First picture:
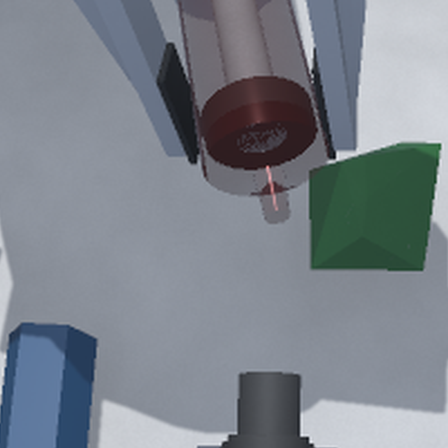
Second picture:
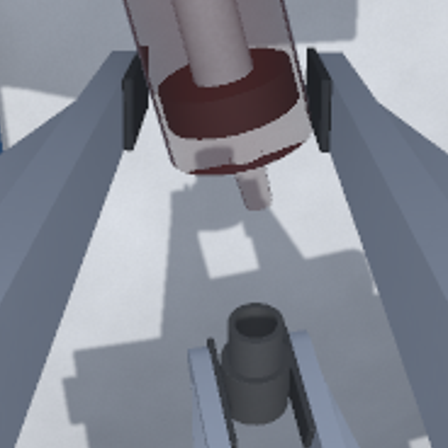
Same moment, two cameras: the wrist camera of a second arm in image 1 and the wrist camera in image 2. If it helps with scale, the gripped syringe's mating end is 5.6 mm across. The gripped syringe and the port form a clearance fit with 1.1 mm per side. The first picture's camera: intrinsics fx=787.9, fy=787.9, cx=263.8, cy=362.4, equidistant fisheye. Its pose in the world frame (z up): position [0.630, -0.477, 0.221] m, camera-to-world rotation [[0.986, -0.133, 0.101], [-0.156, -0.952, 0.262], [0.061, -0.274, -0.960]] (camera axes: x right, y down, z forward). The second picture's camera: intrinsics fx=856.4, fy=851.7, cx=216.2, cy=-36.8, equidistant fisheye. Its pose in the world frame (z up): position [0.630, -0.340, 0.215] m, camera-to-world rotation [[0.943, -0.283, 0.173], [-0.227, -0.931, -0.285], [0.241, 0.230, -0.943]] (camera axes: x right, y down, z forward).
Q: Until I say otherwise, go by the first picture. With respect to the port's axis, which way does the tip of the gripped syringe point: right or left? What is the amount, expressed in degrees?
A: 11 degrees right

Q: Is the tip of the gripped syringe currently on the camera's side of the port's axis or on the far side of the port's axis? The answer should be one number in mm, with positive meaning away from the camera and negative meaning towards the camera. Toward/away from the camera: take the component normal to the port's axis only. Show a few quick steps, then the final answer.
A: The first picture: tip at [277, 217], port at [269, 375]
The second picture: tip at [259, 204], port at [255, 322]
Let g be the gap along the axis, d the offset away from the first picture's camera, and s the offset to the right in the first picture
s ≈ 0.7 mm
In the first picture it looks 27.5 mm out along the axis: 0.99 g - 0.1 d = 27.5
In the second picture it looks 19.7 mm out along the axis: 0.67 g + 0.72 d + 0.17 s = 19.7
Solving: g = 27.9 mm, d = 1.2 mm
=> 1.2

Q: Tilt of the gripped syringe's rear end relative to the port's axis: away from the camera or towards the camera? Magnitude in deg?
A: 13 degrees away

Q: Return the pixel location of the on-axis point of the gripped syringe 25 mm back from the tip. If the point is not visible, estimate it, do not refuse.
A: [255, 107]

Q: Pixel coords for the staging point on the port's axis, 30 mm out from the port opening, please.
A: [273, 202]

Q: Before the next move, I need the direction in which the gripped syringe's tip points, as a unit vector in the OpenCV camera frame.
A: [0.16, 0.93, -0.34]

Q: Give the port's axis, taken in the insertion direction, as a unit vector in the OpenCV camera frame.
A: [-0.02, 0.99, -0.12]

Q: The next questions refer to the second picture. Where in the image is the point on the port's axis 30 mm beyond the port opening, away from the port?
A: [256, 199]

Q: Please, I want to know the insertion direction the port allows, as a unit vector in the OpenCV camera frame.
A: [0.02, 0.92, 0.40]

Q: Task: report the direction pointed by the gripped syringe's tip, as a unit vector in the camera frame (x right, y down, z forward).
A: [0.25, 0.95, 0.21]

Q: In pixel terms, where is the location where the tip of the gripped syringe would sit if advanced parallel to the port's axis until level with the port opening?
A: [258, 317]

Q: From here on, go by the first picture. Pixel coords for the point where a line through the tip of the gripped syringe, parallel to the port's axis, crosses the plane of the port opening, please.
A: [274, 376]
